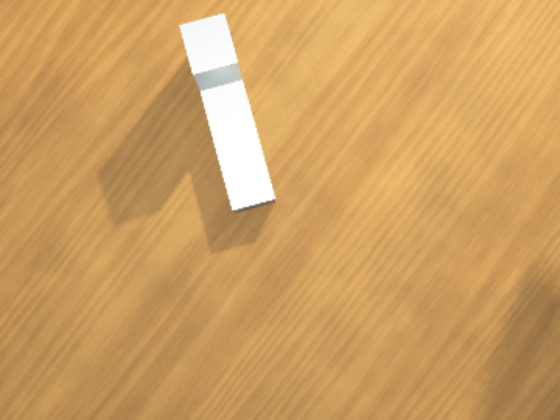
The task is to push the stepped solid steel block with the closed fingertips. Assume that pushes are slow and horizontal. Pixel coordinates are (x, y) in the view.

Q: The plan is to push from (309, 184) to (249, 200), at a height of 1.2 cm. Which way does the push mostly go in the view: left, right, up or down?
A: left

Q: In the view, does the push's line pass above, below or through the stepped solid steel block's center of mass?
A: Below it

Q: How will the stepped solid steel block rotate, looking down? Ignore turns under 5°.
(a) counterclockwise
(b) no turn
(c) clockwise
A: c
